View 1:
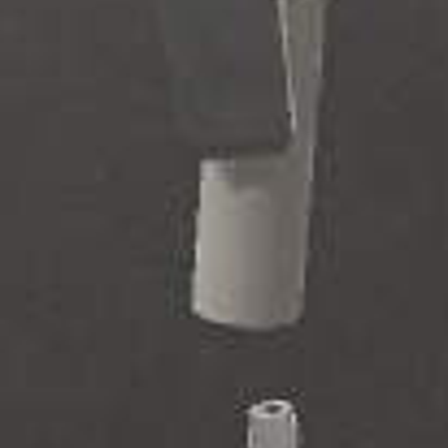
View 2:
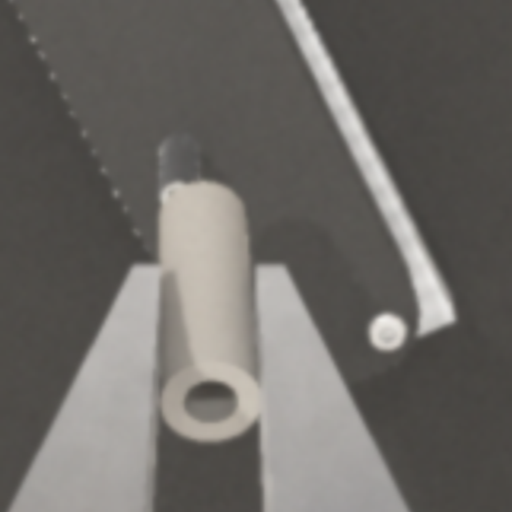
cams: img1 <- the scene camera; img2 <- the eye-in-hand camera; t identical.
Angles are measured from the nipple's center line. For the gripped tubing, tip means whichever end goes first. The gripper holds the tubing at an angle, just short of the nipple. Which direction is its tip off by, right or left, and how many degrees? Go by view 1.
Left, 11 degrees

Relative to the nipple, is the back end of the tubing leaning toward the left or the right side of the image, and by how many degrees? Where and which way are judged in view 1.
Toward the right side, 11 degrees

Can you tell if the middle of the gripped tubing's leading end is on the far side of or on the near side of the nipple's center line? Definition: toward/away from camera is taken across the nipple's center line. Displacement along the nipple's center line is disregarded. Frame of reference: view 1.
Far side

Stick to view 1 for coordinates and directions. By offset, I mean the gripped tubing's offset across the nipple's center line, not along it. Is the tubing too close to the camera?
No.
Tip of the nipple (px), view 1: [270, 409]
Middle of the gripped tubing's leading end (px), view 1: [246, 312]
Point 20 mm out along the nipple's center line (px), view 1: [242, 195]
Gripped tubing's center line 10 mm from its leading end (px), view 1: [254, 204]
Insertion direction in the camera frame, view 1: [0.12, 0.95, 0.30]
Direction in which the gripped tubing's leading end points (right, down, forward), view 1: [-0.08, 0.96, 0.28]
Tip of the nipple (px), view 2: [178, 198]
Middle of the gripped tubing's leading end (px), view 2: [202, 216]
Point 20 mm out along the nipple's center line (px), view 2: [174, 274]
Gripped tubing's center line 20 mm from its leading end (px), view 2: [207, 332]
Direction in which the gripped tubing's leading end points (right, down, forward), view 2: [-0.05, -0.43, 0.90]
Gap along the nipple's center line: 8 mm
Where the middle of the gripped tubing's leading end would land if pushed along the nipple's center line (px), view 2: [202, 187]
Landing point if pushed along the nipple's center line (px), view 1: [258, 399]
